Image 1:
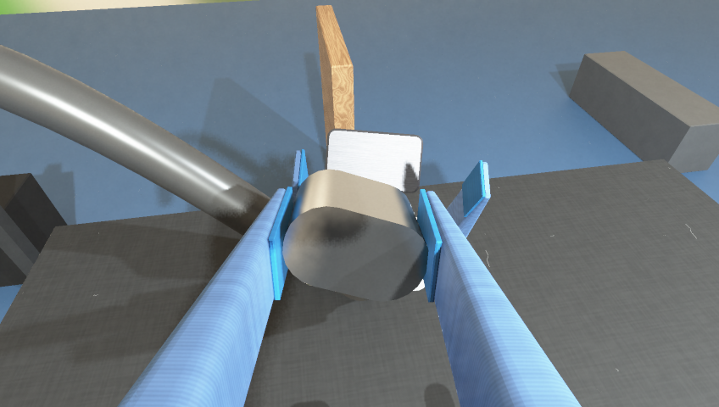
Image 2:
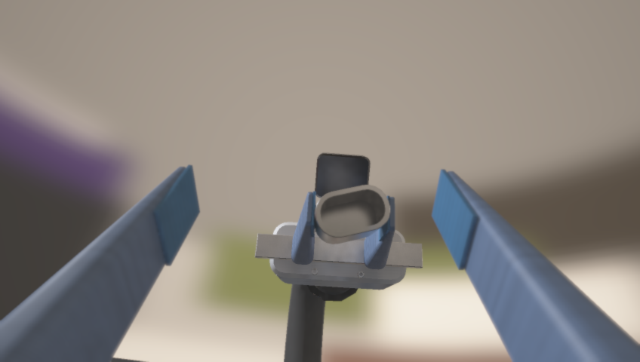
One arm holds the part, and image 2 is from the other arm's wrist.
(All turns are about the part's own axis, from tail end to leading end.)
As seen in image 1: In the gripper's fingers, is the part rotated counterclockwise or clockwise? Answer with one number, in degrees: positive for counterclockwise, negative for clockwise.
-16.6

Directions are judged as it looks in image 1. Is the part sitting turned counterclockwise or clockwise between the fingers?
clockwise

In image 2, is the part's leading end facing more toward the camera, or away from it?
toward
